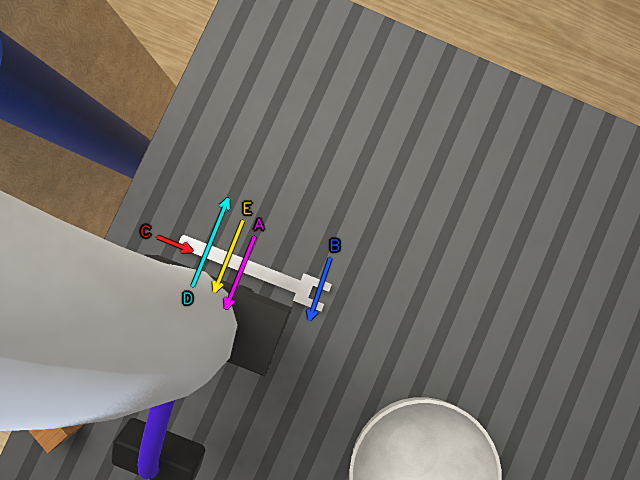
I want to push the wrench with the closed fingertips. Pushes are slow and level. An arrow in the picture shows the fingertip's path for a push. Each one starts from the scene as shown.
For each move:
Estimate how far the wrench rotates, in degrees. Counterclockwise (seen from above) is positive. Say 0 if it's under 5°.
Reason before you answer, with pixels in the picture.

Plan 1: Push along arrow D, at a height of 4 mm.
Center of mass: [260, 271]
Path: [192, 285] to [227, 199]
Looking along the push, its line passes 60 mm left of the center of mass.
Pushing on the left turns it clockwise.
Answer: -41

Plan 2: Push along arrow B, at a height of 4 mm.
Center of mass: [260, 271]
Path: [329, 258] to [309, 318]
Looking along the push, its line passes 65 mm left of the center of mass.
Pushing on the left turns it clockwise.
Answer: -30
